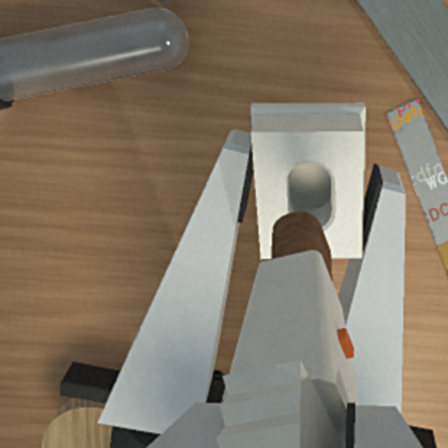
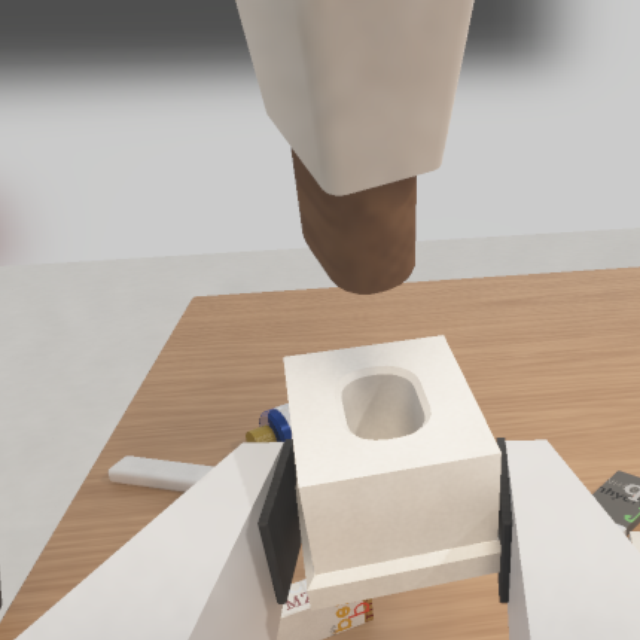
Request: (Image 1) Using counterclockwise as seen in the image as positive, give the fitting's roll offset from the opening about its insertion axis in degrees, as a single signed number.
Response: 16
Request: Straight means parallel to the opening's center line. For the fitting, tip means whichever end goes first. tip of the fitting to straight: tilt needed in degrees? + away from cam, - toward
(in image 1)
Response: +16°
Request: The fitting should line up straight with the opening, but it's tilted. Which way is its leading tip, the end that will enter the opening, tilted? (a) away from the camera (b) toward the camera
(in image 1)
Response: b
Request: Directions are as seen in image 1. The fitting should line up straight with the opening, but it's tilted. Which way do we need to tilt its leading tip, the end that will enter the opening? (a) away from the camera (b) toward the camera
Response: a
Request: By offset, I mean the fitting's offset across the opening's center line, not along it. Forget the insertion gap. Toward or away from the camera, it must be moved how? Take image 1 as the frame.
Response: Toward the camera
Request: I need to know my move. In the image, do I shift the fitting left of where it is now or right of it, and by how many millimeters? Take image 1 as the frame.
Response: Right of it, 1.3 mm
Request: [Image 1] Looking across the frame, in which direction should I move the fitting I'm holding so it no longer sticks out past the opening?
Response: To the right.
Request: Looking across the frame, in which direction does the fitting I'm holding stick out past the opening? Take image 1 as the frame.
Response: To the left.
